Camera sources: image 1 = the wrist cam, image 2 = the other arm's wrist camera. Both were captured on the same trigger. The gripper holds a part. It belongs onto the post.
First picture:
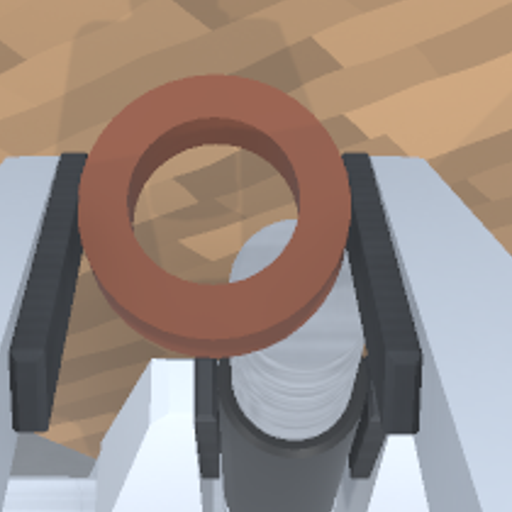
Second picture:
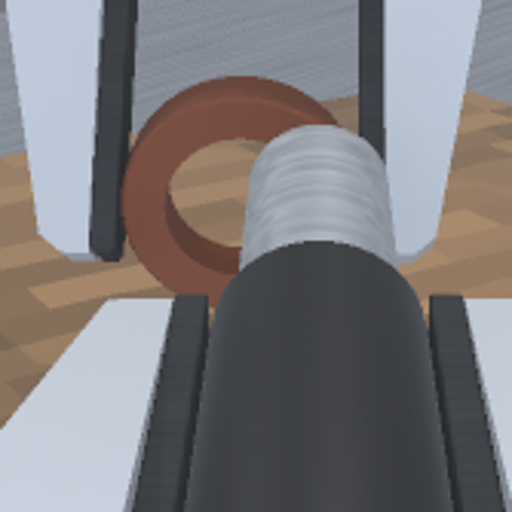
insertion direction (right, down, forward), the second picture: [0.00, 0.28, -0.96]
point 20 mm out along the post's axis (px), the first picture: (314, 176)
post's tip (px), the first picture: (301, 288)
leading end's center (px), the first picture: (215, 221)
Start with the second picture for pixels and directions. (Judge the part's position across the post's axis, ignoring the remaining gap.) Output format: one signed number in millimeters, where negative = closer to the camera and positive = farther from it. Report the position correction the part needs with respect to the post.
-4.1
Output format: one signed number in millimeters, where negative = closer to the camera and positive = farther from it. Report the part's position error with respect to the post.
4.1
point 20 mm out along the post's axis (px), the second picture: (318, 99)
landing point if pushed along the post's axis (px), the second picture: (237, 230)
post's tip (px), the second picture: (318, 189)
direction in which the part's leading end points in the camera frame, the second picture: [0.02, 0.31, -0.95]
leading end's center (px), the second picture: (240, 208)
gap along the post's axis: 4.2 mm
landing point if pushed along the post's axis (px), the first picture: (216, 242)
